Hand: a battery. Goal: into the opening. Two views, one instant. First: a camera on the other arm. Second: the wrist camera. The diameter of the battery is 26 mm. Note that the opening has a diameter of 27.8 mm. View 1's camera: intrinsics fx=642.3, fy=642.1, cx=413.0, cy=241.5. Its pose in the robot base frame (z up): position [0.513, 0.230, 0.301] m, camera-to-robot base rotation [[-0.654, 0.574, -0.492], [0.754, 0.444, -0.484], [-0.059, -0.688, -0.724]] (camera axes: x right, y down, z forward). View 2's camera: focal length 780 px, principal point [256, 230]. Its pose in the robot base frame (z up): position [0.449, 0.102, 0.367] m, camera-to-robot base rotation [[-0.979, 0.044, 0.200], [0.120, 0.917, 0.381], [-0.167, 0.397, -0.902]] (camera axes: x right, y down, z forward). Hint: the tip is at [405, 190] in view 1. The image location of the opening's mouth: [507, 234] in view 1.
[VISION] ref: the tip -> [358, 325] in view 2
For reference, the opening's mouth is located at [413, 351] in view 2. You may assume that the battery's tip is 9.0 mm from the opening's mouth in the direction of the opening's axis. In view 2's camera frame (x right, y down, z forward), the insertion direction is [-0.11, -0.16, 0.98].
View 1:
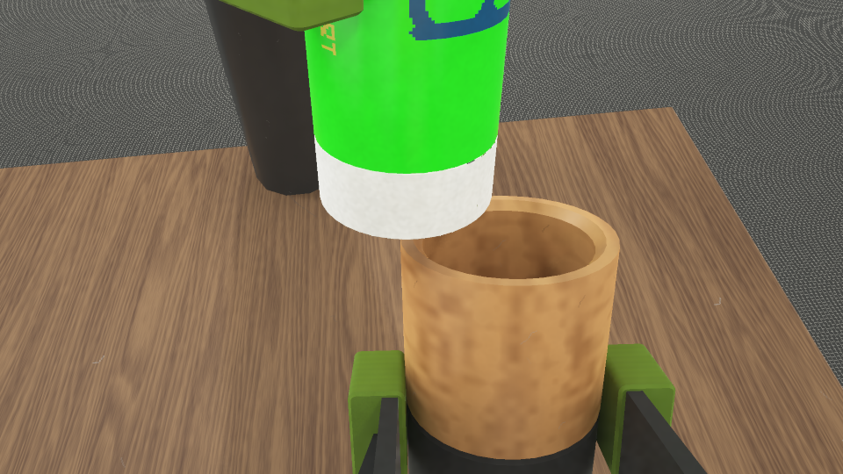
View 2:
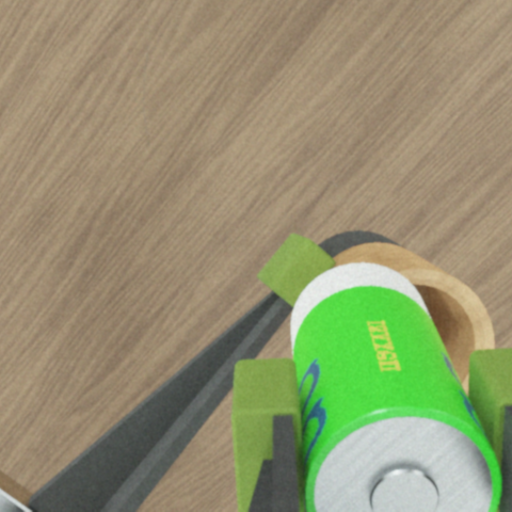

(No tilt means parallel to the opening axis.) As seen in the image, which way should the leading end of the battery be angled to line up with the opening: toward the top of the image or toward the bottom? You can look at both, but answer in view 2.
bottom
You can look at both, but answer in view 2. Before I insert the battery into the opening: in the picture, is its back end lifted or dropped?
Dropped
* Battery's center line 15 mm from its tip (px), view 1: [406, 98]
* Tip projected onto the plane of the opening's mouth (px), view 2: [347, 313]
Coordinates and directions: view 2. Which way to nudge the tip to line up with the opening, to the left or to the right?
Right
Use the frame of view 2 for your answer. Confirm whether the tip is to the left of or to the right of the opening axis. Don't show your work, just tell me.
Left
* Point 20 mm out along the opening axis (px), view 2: [447, 385]
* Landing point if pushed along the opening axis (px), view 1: [407, 243]
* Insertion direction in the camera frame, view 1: [0.02, 0.91, 0.42]
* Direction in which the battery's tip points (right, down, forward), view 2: [0.01, -0.33, 0.94]
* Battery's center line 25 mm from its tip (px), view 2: [376, 393]
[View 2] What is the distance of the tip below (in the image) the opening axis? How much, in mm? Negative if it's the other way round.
-9
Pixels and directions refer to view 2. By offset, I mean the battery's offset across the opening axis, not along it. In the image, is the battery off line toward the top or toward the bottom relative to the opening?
Toward the top
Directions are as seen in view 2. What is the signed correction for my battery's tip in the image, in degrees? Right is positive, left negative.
-7°
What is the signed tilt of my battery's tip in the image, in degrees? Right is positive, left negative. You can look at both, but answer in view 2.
7°
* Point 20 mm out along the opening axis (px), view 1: [512, 111]
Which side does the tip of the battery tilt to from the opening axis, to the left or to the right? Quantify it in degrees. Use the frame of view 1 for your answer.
3° left
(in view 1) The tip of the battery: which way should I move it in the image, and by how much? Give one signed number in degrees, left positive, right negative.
-3°
